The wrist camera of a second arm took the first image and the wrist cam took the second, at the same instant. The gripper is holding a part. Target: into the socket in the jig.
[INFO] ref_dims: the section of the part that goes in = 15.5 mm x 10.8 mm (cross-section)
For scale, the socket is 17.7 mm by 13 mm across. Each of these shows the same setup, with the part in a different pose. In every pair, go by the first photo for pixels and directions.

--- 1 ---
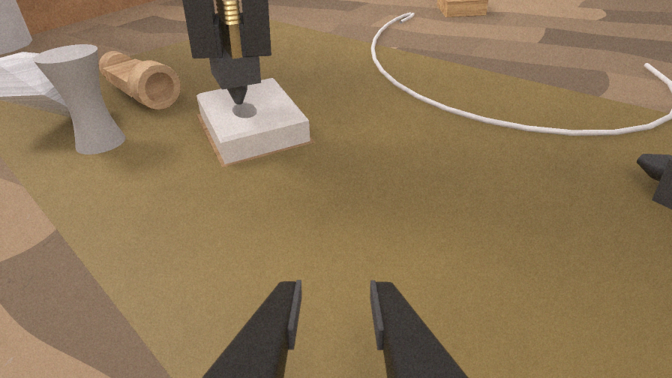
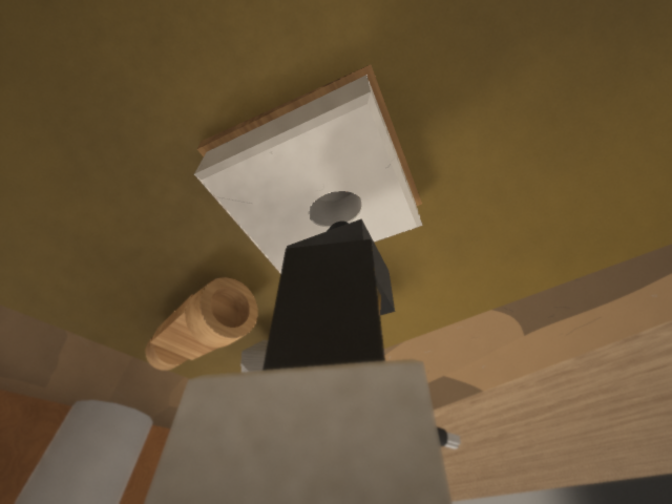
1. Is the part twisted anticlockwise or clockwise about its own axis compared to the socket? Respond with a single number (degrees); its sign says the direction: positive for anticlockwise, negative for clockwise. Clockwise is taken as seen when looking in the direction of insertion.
0.1
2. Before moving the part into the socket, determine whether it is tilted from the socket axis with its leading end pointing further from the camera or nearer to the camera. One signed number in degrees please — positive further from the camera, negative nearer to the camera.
-0.8
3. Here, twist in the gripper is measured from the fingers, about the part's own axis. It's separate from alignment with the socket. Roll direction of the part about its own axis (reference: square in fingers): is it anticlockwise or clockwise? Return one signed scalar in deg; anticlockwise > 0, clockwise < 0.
16.3
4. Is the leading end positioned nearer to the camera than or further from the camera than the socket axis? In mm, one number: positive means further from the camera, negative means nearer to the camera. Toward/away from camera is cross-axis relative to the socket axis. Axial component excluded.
-0.7
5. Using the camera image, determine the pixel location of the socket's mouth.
(244, 110)
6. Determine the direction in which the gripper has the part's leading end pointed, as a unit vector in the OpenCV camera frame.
[-0.03, 0.78, 0.62]
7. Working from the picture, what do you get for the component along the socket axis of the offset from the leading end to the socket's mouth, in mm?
5.9 mm

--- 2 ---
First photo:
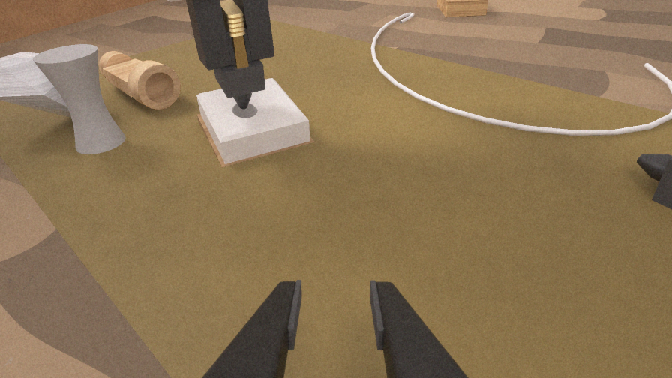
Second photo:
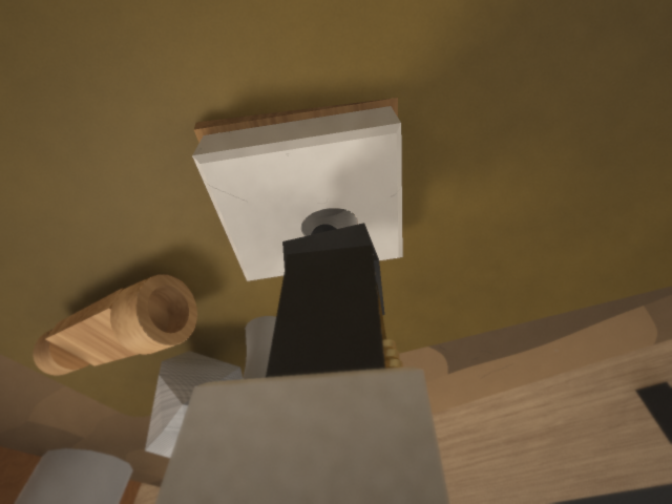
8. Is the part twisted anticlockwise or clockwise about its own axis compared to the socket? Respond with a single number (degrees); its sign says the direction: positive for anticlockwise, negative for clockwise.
1.3
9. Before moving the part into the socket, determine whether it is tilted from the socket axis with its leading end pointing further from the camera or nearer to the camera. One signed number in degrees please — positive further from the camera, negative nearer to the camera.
4.8
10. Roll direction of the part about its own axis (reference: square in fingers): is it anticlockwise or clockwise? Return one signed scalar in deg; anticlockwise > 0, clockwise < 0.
0.0
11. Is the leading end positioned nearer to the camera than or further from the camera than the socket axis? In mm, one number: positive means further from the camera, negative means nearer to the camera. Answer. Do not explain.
2.1
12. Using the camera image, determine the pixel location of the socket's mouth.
(244, 110)
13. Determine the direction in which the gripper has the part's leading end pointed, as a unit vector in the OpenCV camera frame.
[-0.03, 0.72, 0.70]
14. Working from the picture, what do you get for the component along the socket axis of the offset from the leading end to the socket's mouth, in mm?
1.5 mm

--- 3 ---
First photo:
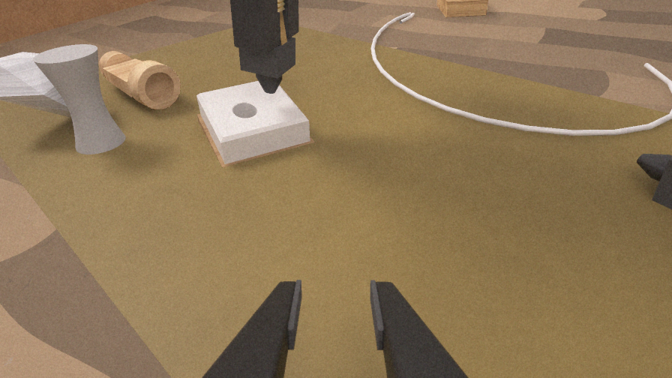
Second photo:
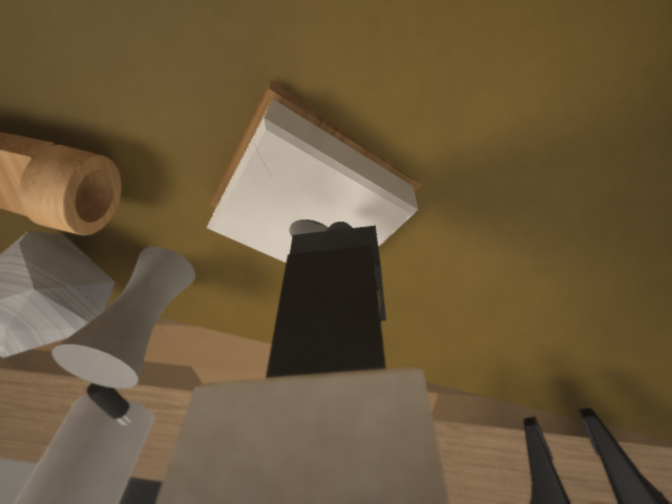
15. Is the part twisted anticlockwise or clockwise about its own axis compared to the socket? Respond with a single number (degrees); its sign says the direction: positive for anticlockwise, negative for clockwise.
41.8
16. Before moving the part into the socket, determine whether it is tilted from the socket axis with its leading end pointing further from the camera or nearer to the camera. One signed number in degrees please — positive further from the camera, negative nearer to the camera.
-1.5
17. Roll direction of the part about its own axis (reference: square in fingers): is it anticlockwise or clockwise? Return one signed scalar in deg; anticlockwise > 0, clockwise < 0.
0.0
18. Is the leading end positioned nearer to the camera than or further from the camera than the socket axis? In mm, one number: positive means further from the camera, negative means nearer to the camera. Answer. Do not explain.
2.3
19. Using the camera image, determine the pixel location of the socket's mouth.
(244, 110)
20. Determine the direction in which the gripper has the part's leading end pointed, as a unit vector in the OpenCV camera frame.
[-0.05, 0.79, 0.61]
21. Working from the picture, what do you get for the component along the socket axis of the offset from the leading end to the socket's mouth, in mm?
8.6 mm

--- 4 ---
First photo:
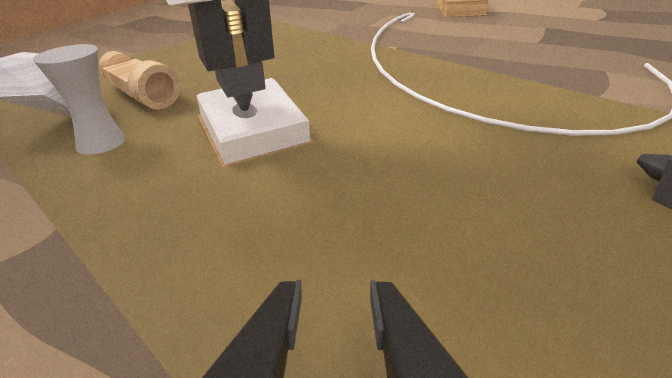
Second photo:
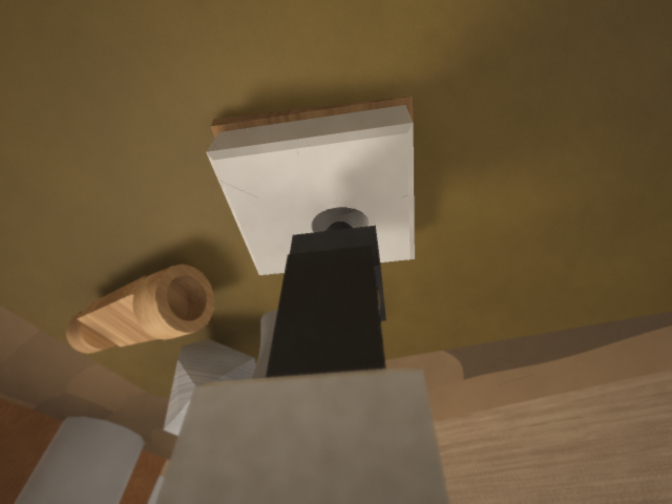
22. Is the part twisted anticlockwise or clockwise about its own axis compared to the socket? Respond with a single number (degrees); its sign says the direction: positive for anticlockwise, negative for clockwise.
0.0
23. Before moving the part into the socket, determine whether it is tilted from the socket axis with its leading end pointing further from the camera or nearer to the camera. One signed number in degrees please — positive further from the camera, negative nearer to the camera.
0.0
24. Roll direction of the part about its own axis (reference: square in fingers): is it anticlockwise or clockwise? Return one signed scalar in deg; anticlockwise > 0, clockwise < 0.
0.0
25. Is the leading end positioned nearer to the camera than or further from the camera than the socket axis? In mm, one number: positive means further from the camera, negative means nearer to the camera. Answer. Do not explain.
0.0
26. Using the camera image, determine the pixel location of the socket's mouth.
(244, 110)
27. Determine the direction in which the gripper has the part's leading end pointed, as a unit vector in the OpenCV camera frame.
[0.01, 0.77, 0.64]
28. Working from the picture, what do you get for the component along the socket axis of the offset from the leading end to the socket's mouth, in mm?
1.3 mm

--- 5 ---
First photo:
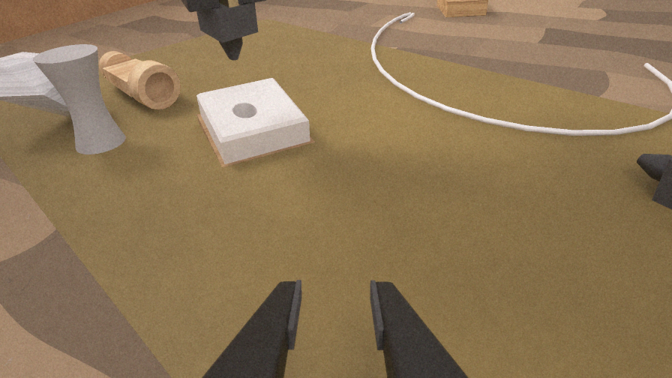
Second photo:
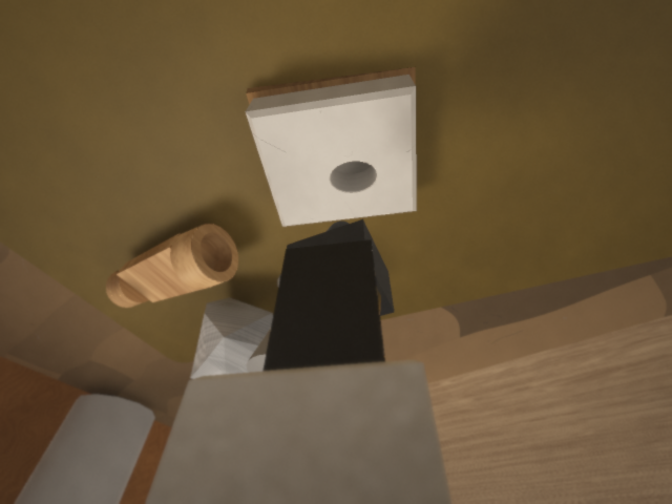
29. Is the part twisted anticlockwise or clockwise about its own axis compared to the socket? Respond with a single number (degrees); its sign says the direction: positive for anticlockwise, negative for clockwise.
14.9
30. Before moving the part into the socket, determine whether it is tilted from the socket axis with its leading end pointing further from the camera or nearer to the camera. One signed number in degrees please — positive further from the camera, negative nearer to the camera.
0.0
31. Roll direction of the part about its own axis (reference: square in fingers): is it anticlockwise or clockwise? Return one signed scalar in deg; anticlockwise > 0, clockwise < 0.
14.9
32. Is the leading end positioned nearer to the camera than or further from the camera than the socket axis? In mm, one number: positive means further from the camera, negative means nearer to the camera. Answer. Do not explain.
5.0
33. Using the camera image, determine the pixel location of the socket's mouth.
(244, 110)
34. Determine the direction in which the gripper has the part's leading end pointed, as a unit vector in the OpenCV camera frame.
[0.01, 0.77, 0.64]
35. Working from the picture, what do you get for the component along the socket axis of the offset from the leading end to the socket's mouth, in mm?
28.7 mm
